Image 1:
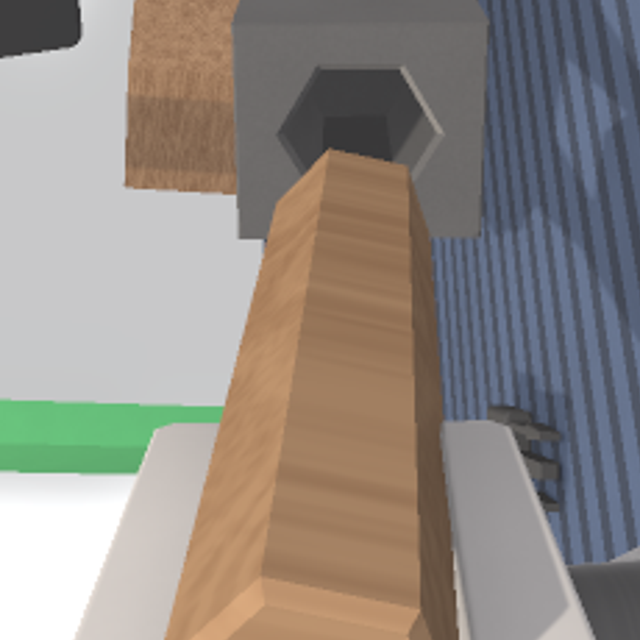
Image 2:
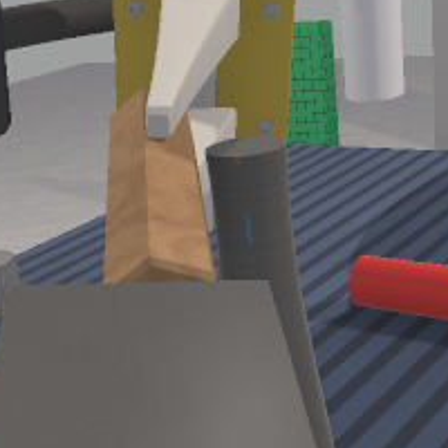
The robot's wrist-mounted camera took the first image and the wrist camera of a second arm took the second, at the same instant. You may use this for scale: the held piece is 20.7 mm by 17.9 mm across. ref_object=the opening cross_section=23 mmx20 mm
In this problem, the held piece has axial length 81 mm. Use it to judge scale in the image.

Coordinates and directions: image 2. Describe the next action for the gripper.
Tilt the held piece's tail end 3° farther from the camera, pivoting on its tip. Roll it 12° counterclockwise, as seen from its tail end. Shift the held piece 4 mm left and 1 mm farther from the camera. Then push it straight in.
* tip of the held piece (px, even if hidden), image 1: (353, 216)
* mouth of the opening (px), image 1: (360, 135)
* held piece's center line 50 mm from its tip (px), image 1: (334, 435)
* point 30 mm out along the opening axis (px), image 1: (366, 214)
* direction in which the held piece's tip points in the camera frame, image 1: [0.04, -0.31, 0.95]
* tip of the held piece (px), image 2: (164, 313)
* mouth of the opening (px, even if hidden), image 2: (142, 397)
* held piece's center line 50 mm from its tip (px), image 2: (155, 182)
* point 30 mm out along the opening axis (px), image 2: (139, 295)
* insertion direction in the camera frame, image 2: [0.04, 0.48, -0.88]
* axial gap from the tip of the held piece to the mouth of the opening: 21 mm
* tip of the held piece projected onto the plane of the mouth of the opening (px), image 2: (169, 388)
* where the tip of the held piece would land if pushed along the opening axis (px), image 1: (351, 159)
